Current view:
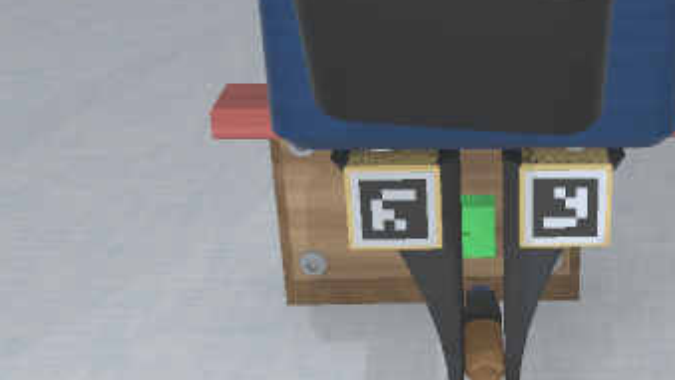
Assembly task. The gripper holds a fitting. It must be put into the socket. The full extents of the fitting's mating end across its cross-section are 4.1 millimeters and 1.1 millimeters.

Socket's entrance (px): (460, 233)
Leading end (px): (479, 287)
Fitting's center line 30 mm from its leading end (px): (485, 362)
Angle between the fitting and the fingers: 94°
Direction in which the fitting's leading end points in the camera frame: [-0.13, -0.51, 0.85]
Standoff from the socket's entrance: 16.1 mm
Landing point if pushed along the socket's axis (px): (480, 255)
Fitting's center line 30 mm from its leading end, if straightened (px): (479, 355)

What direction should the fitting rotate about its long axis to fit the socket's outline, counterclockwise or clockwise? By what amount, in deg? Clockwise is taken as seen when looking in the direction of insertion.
Can't tell exactly from this view: probably between 13° clockwise and 19° counterclockwise. A closer look or another angle would help.

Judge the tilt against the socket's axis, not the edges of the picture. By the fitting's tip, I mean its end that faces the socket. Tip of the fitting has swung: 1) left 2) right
1

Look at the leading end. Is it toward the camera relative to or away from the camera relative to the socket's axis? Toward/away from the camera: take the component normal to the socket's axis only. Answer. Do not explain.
Away

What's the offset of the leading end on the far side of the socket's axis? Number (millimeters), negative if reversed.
5.8

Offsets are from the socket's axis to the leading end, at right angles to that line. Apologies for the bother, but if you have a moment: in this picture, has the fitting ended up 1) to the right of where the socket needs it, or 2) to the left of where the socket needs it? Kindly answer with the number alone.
1

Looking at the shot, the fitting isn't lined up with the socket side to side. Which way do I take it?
Left

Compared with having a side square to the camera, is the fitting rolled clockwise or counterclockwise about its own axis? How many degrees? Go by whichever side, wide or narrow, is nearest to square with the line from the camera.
Hard to tell from this view: probably between 8° clockwise and 24° counterclockwise. I'd look again from closer, or from another side.

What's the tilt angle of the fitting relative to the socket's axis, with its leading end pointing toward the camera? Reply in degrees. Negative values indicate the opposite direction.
3

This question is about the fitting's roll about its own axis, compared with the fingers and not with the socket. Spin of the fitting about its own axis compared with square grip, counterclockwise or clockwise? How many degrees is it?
Can't tell exactly from this view: somewhere between 5° clockwise and 26° counterclockwise. I'd look again from closer, or from another side.
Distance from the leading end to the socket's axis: 7.6 mm
